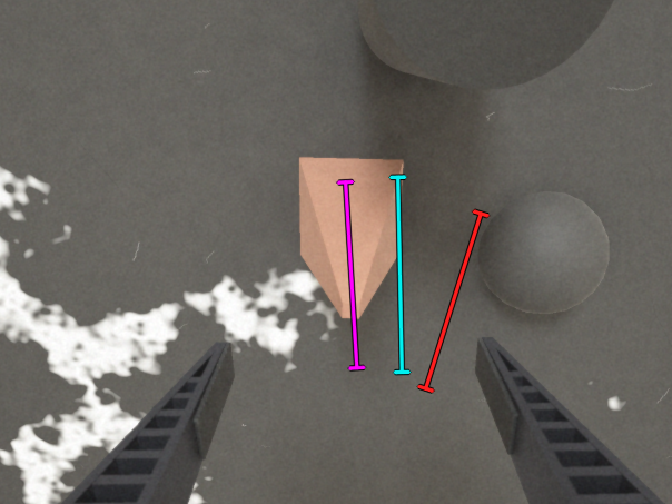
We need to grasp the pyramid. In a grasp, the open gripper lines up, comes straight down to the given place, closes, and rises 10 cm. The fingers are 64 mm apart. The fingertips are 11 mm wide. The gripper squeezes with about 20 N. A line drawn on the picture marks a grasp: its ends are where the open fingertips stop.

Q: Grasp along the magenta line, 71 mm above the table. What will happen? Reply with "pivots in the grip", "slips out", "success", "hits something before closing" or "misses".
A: success
